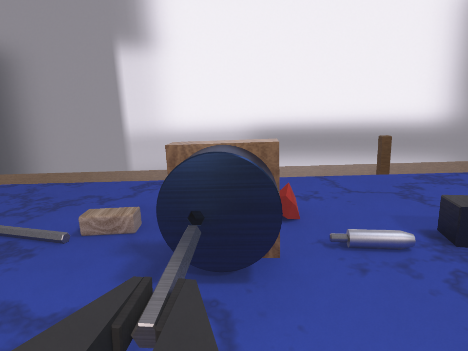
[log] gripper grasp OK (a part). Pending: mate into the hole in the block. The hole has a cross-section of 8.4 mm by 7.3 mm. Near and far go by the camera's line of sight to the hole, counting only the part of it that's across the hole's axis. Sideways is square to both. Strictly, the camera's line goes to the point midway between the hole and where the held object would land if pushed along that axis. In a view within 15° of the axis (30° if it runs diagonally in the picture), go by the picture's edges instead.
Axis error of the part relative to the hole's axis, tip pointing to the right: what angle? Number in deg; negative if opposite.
-1
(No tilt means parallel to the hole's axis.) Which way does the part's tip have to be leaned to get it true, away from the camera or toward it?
Toward
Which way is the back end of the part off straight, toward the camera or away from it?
Toward the camera, by 2°.
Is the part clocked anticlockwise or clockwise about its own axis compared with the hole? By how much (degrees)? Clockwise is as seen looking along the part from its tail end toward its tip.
clockwise, 3°
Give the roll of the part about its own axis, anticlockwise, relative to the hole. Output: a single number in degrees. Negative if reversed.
-3
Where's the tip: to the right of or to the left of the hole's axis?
right
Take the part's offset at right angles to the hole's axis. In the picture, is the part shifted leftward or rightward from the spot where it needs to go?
It's shifted rightward.
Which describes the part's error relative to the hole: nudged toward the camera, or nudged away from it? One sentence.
It's nudged away from the camera.
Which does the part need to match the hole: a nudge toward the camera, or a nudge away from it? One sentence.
It needs a nudge toward the camera.
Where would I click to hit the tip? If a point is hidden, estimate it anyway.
[193, 232]
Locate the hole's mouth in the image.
[195, 218]
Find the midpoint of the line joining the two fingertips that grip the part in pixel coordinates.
[165, 289]
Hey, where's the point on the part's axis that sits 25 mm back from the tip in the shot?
[181, 256]
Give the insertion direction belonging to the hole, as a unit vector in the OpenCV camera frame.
[0.07, -0.22, 0.97]
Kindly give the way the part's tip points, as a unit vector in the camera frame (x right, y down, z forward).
[0.04, -0.20, 0.98]
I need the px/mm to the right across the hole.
2.0
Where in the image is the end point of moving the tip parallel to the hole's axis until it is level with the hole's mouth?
[196, 224]
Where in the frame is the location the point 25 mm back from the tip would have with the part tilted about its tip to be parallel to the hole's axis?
[180, 258]
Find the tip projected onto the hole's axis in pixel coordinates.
[192, 225]
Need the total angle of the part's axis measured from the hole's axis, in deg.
2°
